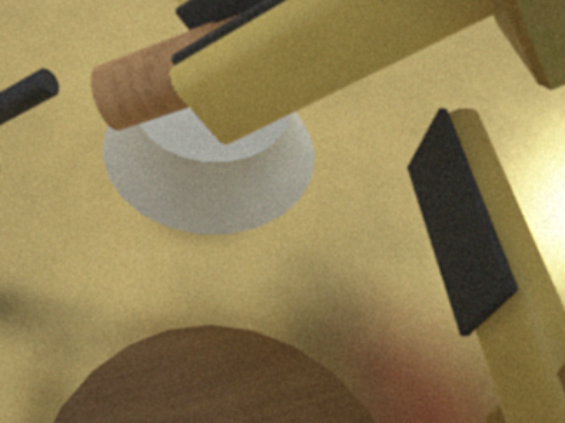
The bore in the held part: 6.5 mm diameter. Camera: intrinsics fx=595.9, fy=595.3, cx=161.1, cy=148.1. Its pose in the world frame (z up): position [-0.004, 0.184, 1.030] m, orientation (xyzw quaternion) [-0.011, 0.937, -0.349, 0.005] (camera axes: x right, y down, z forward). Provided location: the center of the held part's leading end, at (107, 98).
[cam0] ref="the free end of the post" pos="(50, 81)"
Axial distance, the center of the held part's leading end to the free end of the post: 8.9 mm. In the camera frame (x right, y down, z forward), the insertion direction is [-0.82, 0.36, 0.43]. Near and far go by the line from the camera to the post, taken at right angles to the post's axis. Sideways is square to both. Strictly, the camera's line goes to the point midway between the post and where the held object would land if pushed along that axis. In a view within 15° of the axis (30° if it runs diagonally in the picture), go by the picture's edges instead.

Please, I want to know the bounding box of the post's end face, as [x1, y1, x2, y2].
[39, 67, 60, 95]
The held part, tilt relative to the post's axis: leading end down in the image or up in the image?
up
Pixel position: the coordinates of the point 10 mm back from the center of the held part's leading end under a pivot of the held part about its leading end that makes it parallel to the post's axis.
(150, 77)
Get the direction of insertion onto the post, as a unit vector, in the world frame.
[0.83, 0.01, -0.56]
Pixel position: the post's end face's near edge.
(42, 84)
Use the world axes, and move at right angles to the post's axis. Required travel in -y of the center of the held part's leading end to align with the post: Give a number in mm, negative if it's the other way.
+4
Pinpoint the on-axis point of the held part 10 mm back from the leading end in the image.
(154, 82)
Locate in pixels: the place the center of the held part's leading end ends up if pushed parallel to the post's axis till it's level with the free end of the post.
(72, 116)
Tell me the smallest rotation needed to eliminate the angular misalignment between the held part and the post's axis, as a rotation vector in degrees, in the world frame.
[0, 9, 0]
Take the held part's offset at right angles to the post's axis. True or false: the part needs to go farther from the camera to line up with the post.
False
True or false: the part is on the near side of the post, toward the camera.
False
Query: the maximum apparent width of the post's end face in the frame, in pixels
31
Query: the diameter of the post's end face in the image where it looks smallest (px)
17
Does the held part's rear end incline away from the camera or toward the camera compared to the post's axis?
away
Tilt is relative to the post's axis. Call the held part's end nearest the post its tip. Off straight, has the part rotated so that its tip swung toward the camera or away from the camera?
Toward the camera
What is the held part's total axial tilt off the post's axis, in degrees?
9
